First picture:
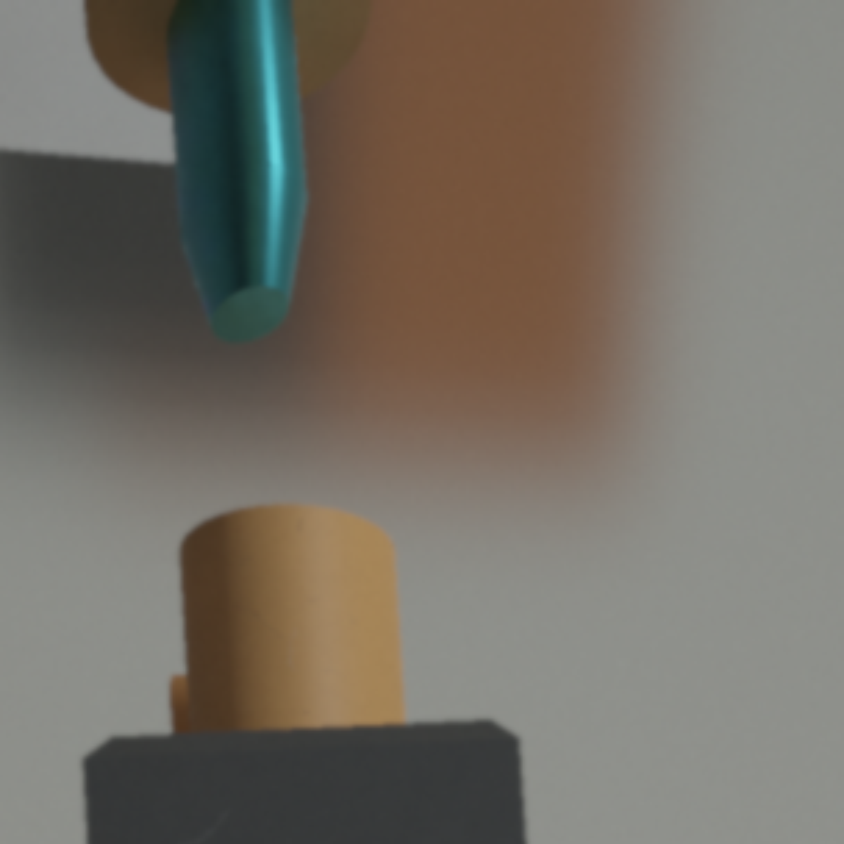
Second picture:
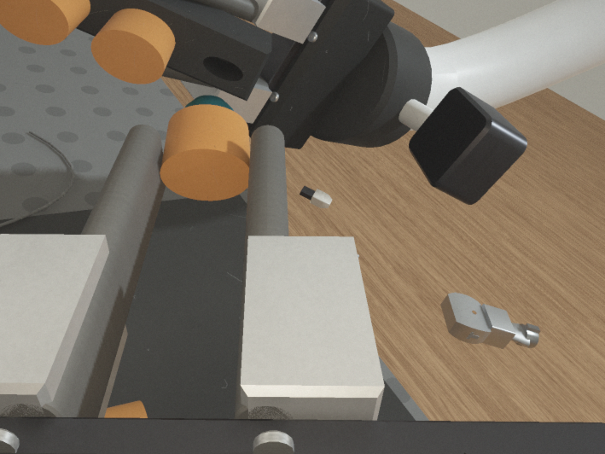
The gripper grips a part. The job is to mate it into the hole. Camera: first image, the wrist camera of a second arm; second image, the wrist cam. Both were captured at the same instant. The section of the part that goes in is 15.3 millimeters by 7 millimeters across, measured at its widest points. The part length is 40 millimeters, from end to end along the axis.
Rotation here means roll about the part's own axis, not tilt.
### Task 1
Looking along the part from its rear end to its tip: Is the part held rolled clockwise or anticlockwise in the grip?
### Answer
clockwise
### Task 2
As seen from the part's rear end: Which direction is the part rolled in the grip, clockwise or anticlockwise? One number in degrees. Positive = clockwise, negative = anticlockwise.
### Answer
8
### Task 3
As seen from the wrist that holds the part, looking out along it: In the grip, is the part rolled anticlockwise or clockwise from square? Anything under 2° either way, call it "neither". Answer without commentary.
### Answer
clockwise
